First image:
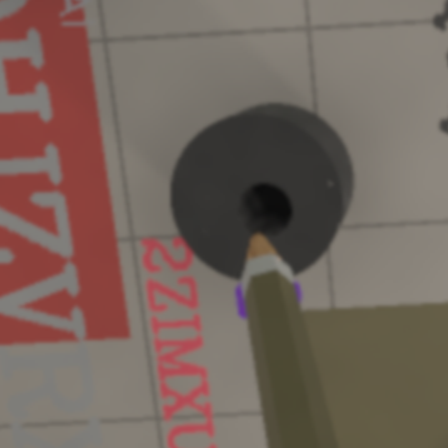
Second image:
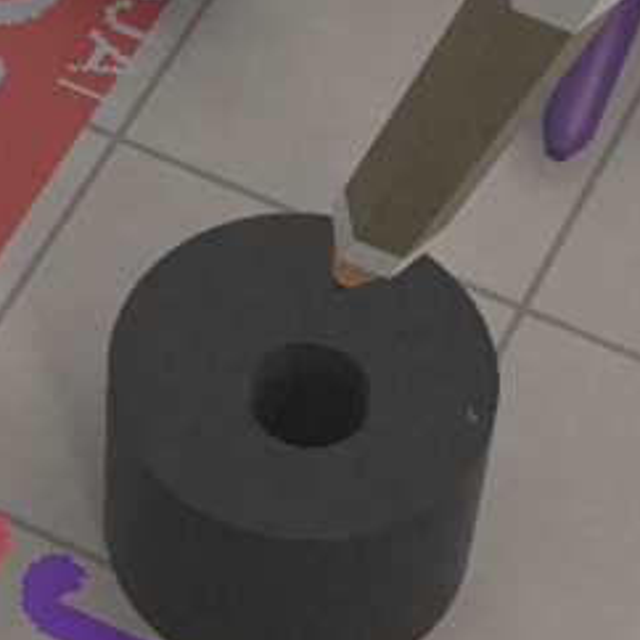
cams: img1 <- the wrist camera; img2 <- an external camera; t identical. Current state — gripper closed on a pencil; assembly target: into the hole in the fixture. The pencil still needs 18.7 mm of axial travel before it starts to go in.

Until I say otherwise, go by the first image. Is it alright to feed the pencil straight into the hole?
No. Swing the pencil's tail end 15.4° left and 13.3° toward the top of the picture, pivoting on its leading end. Shift the pencil 2 mm left. Then slide it straight in.
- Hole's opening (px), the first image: (265, 210)
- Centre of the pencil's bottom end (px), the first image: (256, 230)
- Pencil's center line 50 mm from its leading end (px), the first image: (289, 383)
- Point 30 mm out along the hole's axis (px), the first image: (233, 243)
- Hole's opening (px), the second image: (308, 394)
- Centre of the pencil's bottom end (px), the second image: (339, 285)
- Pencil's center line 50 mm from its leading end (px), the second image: (467, 104)
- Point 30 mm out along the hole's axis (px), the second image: (330, 199)
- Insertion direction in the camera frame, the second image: [0.01, 0.61, 0.79]
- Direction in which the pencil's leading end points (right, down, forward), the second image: [-0.10, 0.31, 0.95]
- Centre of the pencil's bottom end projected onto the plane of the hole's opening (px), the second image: (325, 404)
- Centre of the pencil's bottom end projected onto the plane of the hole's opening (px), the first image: (273, 210)
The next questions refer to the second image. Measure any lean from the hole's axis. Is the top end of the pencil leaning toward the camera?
Yes
